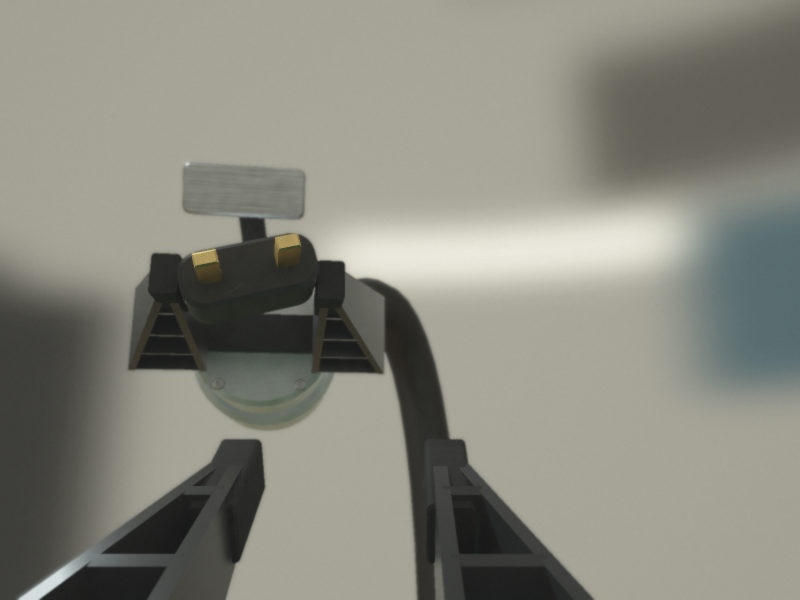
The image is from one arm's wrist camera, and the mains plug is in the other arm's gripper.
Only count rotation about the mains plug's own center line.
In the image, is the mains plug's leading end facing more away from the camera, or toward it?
toward

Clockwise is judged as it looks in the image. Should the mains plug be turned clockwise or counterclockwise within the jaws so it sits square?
clockwise

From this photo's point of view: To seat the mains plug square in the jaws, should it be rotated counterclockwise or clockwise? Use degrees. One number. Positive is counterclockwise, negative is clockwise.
-15

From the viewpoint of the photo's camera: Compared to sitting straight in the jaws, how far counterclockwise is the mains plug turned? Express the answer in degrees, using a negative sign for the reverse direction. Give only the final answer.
15
